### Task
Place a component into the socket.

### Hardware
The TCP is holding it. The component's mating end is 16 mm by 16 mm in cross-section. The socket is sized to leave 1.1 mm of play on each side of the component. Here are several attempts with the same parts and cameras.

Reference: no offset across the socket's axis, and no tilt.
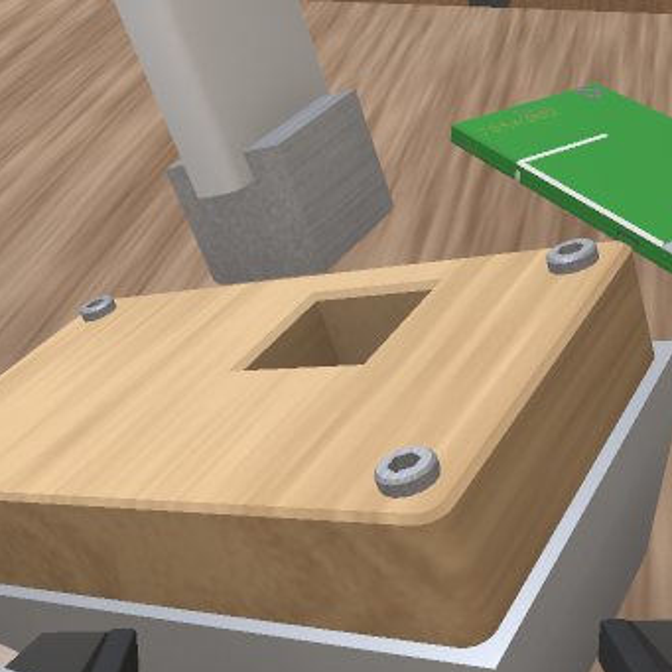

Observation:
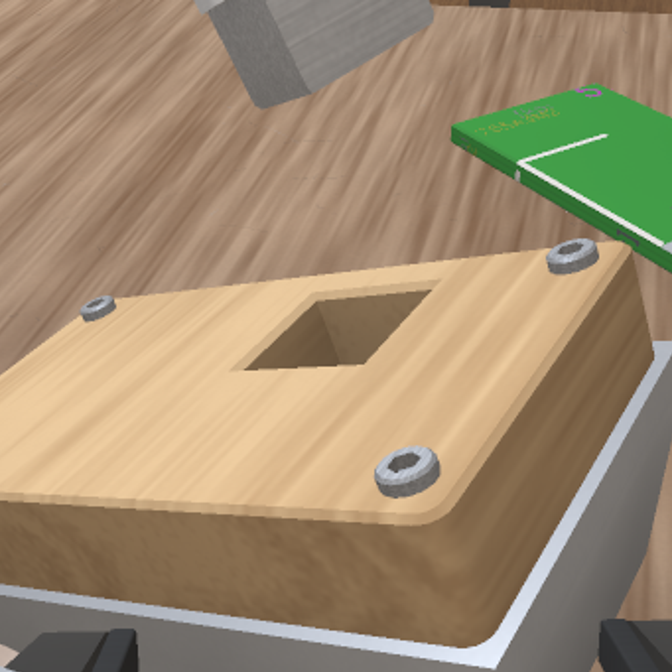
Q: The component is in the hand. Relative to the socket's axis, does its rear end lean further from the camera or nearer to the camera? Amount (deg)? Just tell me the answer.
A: 5 degrees further
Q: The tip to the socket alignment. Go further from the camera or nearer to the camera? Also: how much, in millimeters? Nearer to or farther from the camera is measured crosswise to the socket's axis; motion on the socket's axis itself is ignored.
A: 0 mm

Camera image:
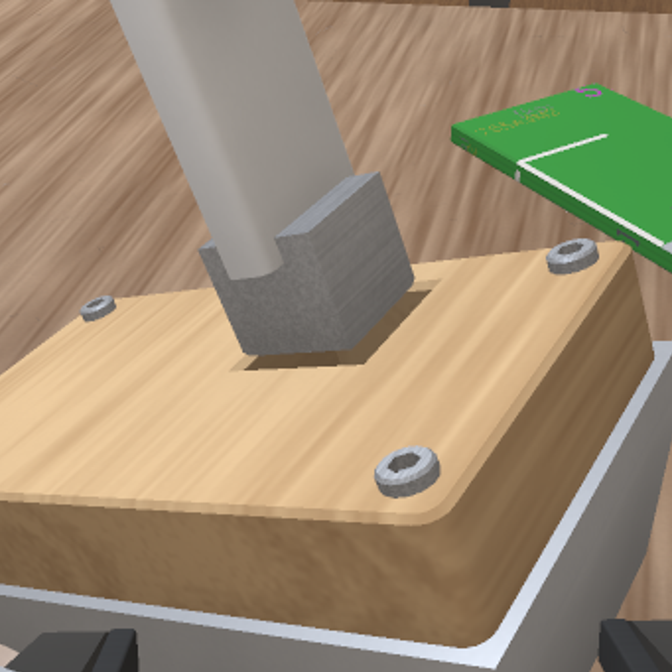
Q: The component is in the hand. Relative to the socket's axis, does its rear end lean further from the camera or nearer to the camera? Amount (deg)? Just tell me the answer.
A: 0 degrees
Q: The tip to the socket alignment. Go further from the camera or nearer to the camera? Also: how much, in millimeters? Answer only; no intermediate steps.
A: 0 mm

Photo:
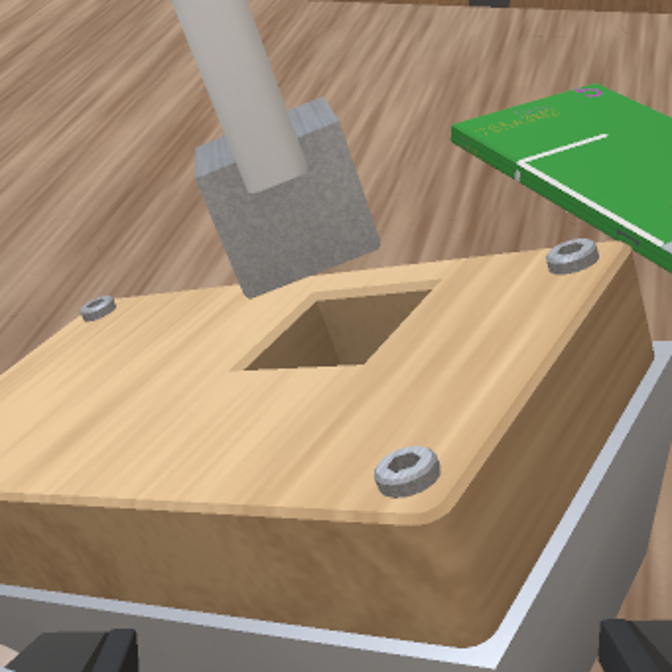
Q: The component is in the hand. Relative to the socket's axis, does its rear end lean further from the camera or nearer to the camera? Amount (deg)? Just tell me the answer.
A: 0 degrees
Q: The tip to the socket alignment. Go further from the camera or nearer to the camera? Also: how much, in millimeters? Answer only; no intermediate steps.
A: 0 mm

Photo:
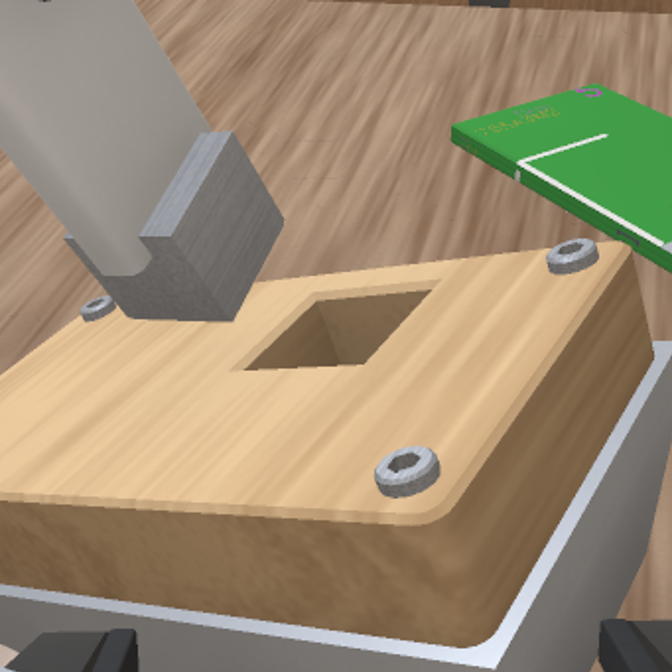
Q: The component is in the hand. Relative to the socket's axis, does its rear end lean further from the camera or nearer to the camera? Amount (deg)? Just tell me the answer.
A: 20 degrees nearer
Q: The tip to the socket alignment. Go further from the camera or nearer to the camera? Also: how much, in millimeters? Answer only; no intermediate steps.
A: 7 mm nearer

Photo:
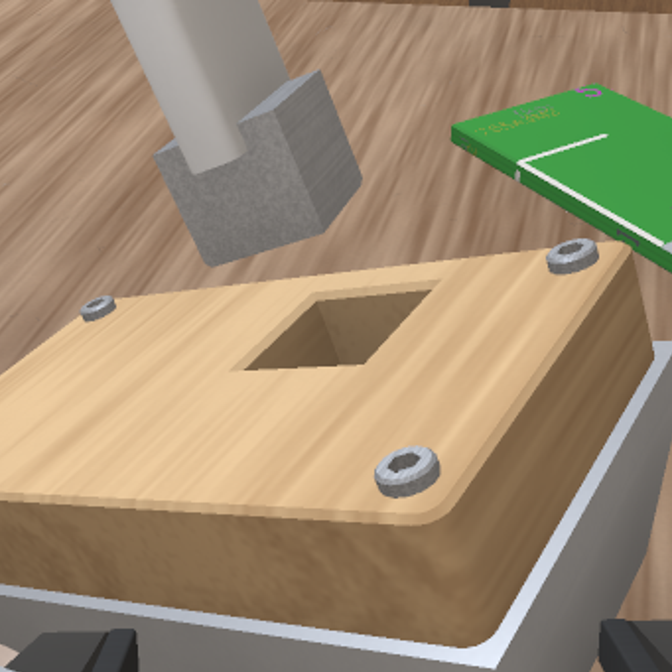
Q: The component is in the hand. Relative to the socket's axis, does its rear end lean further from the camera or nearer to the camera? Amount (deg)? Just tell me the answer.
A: 2 degrees further
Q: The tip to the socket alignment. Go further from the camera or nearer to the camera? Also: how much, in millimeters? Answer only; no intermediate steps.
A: 7 mm nearer

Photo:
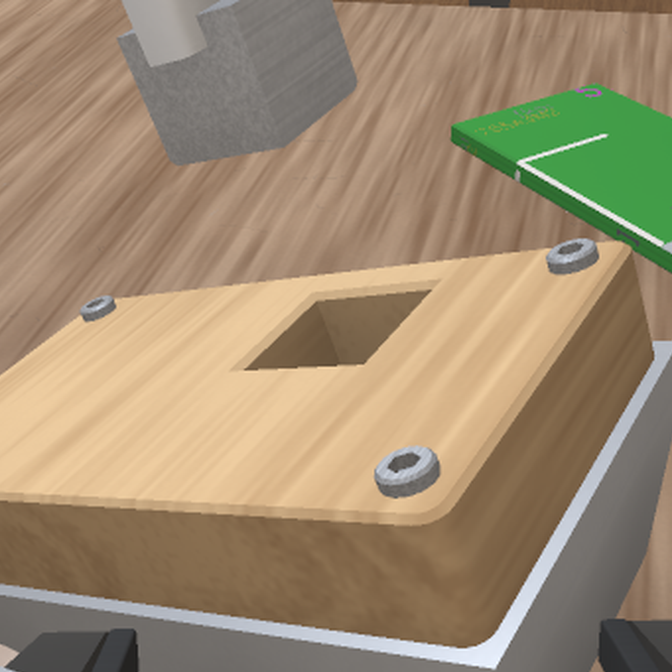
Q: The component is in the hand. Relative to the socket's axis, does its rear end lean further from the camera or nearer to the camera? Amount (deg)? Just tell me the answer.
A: 3 degrees nearer
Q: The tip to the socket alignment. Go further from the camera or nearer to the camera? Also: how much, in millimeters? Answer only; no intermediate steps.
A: 2 mm nearer

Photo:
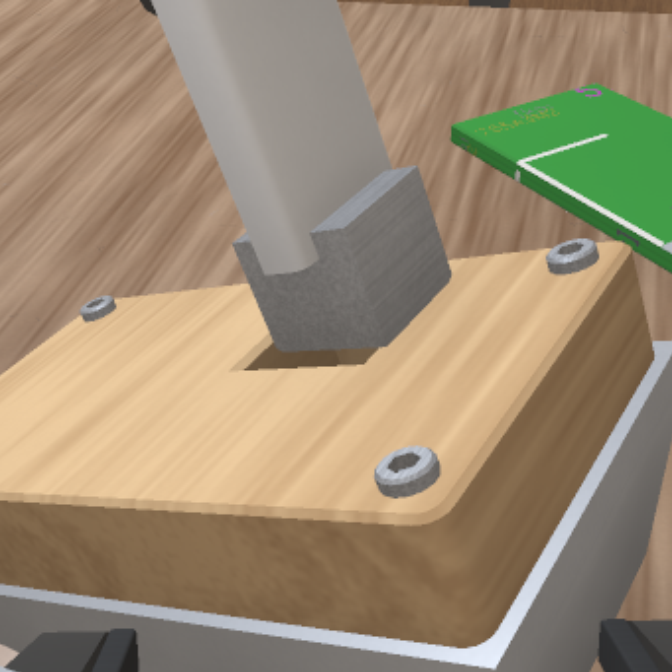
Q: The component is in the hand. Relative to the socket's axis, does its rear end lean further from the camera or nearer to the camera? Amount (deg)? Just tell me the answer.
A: 0 degrees
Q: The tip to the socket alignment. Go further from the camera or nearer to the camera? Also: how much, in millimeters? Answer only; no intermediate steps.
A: 2 mm further
